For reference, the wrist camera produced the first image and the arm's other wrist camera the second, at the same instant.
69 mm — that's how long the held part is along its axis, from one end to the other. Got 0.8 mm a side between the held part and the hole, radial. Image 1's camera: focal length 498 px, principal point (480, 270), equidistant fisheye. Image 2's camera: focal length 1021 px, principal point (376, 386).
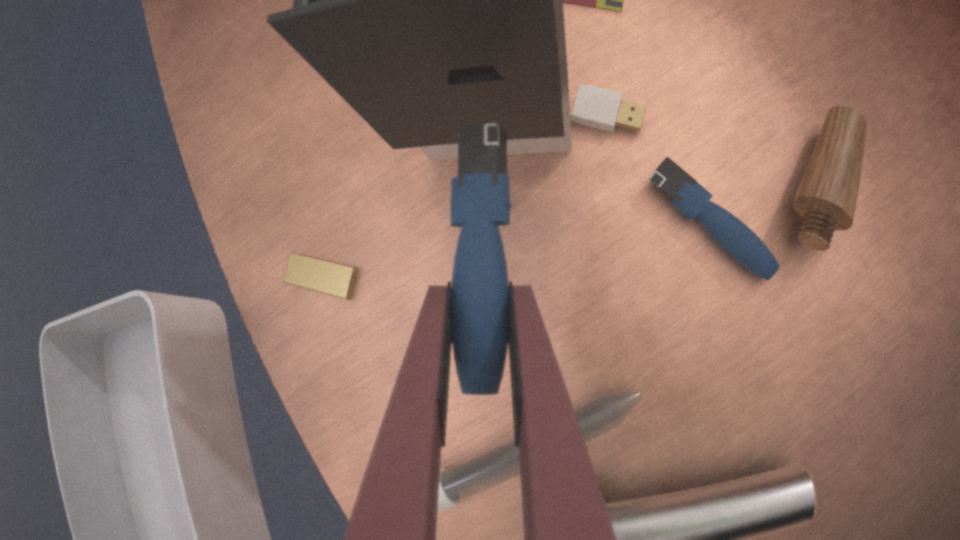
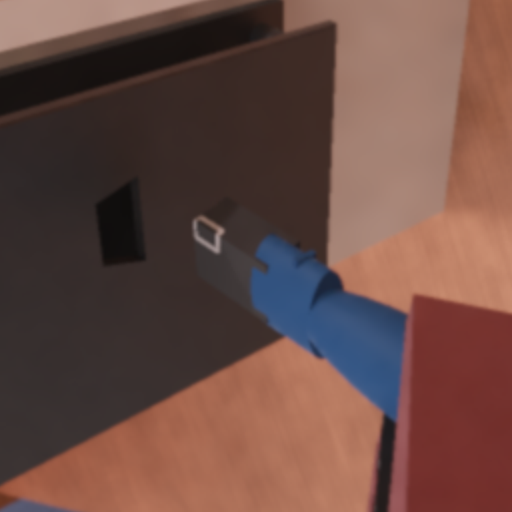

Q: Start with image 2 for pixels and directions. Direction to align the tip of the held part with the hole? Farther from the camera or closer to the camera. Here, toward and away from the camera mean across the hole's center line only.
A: Closer

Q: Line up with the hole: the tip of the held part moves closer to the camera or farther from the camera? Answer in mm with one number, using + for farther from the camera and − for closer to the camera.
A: -5.4

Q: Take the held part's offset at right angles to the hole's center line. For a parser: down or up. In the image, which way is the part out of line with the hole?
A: up

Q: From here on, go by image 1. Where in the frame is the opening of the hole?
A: (473, 75)

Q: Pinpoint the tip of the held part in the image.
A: (479, 128)

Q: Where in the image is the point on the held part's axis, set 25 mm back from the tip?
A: (479, 218)

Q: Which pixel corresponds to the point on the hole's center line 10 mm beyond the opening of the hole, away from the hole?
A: (472, 108)

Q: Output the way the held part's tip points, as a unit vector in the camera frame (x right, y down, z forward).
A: [0.00, -0.99, 0.14]

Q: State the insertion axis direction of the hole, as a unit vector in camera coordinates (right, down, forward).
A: [0.00, -0.99, 0.14]

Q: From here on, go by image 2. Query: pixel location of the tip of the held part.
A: (210, 240)

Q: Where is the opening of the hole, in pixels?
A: (121, 227)

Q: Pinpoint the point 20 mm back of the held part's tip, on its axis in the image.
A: (296, 296)

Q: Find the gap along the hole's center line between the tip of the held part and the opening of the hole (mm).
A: 12.1

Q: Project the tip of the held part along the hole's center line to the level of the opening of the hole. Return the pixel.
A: (164, 209)

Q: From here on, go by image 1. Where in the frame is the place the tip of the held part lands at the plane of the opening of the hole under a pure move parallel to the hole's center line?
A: (479, 89)

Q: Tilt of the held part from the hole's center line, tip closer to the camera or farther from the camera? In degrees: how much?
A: 0°

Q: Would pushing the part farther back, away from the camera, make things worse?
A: Yes

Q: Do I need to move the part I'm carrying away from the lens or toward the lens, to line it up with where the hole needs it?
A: I need to move it toward the lens.
